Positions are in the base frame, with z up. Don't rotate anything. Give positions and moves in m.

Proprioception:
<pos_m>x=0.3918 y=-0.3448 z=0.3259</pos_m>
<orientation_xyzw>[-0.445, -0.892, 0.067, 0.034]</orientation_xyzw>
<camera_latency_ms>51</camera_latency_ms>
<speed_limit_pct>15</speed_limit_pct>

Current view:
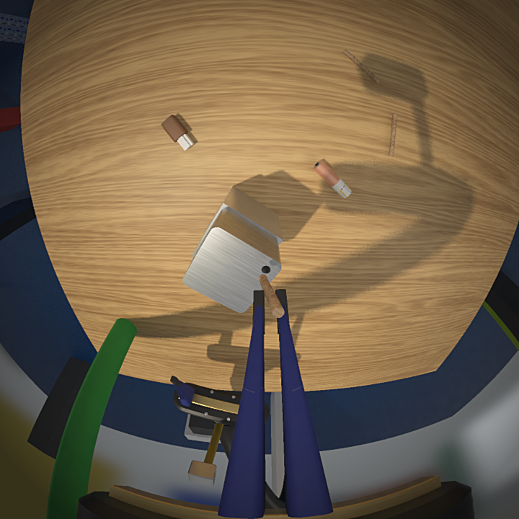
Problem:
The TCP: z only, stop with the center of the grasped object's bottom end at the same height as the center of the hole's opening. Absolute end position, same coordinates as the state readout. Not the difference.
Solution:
x=0.3918 y=-0.3448 z=0.3101
